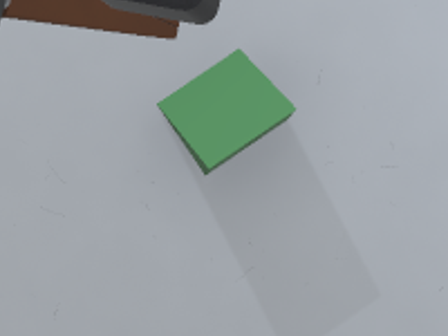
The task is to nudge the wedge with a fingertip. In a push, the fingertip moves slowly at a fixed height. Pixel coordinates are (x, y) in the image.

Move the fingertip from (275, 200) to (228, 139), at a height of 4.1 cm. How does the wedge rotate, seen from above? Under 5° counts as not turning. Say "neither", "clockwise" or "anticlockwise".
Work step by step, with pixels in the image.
In the image, it goes mostly up.
The center of mass is at (230, 119). Projected to the push's height, it's at (233, 113).
The push's line passes left of the center of mass.
Pushing up, left of the center of mass, turns it clockwise.
Answer: clockwise
